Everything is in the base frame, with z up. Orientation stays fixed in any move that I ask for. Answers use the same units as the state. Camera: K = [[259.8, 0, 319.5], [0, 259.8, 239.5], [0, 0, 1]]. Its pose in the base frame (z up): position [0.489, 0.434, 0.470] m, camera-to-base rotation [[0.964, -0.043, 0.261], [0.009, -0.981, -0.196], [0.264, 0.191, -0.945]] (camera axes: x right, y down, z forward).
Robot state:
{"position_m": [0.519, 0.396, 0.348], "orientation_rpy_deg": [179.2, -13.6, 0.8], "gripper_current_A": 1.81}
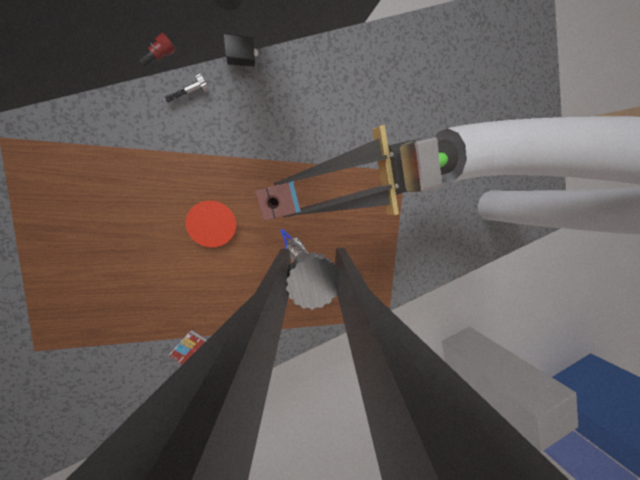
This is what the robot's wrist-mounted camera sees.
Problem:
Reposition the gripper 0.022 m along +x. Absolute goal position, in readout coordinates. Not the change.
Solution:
[0.541, 0.396, 0.348]
